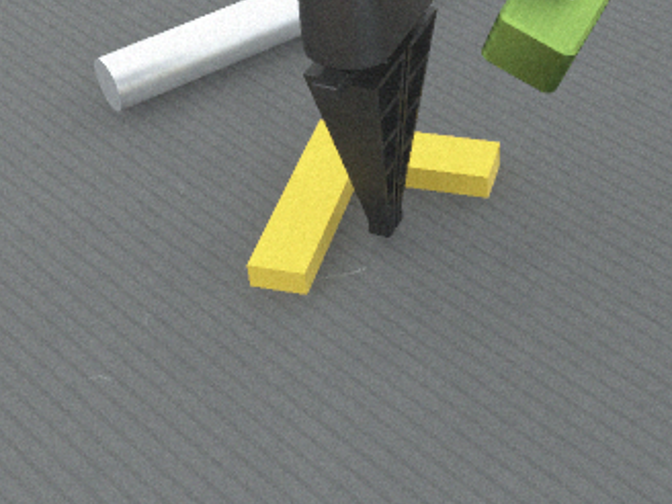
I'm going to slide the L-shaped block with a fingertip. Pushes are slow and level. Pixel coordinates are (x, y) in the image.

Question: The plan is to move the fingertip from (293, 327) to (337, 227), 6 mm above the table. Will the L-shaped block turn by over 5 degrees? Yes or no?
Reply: No
